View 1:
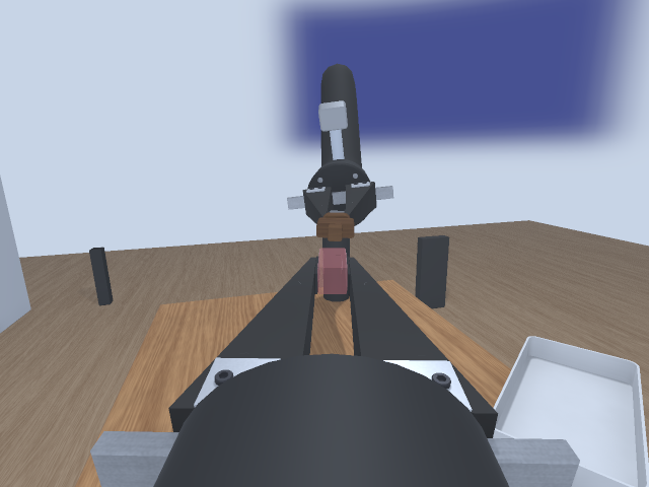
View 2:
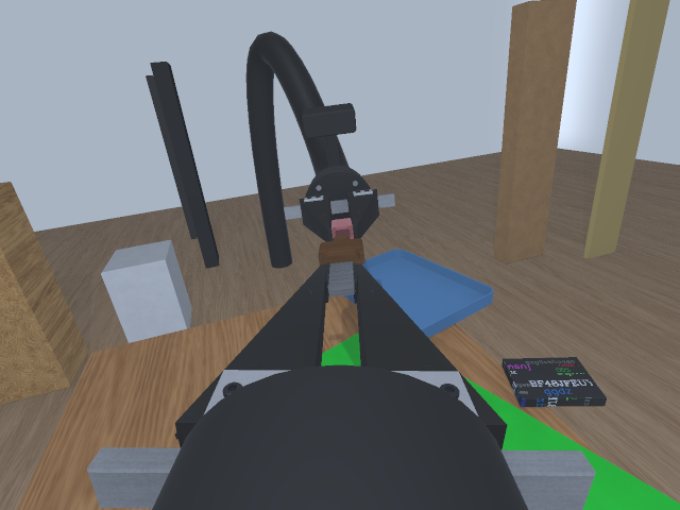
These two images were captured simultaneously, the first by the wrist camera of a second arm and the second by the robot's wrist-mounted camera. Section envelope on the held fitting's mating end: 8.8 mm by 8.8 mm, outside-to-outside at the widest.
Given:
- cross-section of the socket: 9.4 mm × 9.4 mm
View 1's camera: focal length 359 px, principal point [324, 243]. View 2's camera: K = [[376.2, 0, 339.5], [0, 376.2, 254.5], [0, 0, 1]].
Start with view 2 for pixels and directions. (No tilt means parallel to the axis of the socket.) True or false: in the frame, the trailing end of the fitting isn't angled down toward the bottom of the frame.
False
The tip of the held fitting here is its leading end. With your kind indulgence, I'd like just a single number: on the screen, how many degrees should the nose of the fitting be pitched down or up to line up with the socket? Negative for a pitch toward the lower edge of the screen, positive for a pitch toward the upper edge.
-4°
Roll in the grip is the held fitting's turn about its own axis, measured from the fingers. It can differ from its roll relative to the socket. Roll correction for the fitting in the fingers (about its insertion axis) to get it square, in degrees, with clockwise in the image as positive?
7°
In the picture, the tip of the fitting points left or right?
right
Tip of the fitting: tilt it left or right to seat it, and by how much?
Left by 2°
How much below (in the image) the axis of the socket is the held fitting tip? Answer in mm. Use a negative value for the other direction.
-3.9
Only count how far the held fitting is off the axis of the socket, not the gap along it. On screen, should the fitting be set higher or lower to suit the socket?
lower
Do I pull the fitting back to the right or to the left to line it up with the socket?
right
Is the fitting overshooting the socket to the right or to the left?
left
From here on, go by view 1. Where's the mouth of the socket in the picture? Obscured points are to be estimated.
[332, 260]
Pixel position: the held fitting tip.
[334, 234]
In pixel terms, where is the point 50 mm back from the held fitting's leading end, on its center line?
[337, 216]
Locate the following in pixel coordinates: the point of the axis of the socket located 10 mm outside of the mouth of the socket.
[332, 252]
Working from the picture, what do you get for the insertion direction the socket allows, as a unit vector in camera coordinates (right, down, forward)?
[-0.02, 0.35, -0.94]
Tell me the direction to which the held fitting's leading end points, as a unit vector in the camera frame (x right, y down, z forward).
[-0.06, 0.29, -0.96]
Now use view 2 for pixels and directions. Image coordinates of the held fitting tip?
[341, 242]
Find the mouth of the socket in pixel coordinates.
[343, 236]
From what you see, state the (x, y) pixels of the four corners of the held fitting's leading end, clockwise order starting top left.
[333, 236], [348, 235], [349, 248], [335, 250]
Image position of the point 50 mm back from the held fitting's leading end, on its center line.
[341, 280]
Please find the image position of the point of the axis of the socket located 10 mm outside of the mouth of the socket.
[343, 240]
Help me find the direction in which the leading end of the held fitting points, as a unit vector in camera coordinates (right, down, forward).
[0.01, -0.37, 0.93]
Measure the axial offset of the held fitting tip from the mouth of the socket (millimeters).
29.0 mm
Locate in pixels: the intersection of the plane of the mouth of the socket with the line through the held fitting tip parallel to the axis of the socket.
[340, 230]
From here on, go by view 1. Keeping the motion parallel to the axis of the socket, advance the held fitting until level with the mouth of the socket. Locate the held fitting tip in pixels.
[335, 252]
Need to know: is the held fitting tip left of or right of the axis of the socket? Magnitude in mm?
right, 1.3 mm
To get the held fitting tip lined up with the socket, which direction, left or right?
left
